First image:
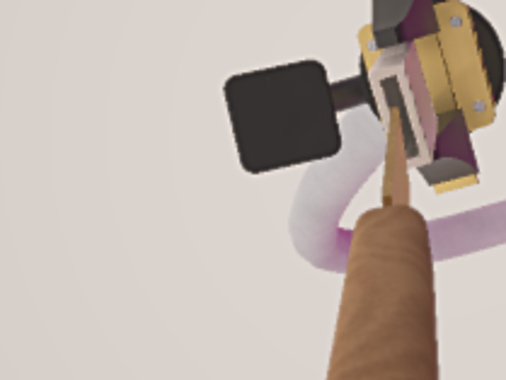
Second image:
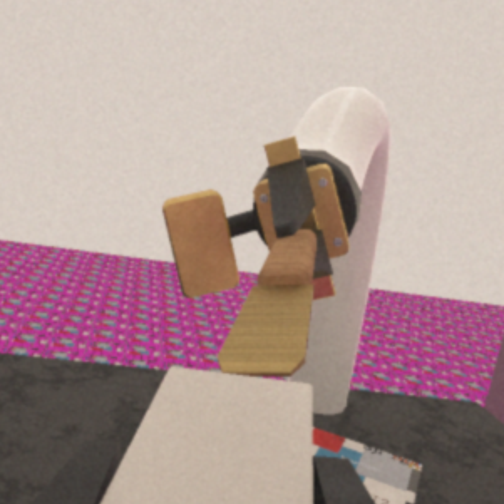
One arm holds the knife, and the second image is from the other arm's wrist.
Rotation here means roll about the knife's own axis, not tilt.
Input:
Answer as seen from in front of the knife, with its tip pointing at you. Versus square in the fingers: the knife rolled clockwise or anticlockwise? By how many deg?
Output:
clockwise, 12 deg
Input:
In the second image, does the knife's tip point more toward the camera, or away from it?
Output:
toward
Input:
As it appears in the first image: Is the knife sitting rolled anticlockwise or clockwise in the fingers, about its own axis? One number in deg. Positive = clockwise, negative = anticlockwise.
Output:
-12
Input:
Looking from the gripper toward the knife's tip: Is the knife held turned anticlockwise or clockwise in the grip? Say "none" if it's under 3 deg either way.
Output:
anticlockwise
